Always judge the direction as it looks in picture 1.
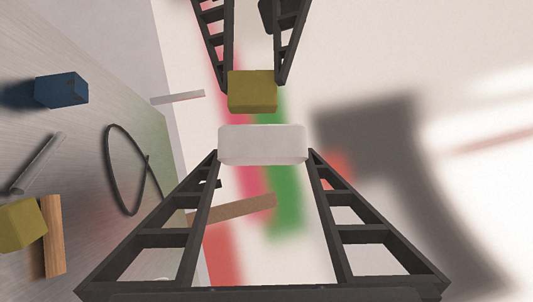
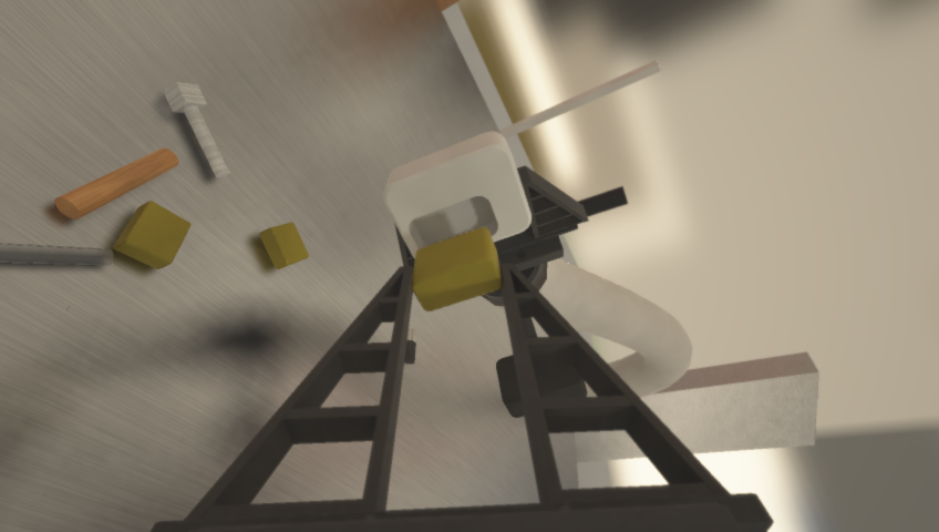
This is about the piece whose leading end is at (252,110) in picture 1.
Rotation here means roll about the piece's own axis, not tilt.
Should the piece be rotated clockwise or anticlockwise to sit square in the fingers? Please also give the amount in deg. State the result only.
20.3° anticlockwise
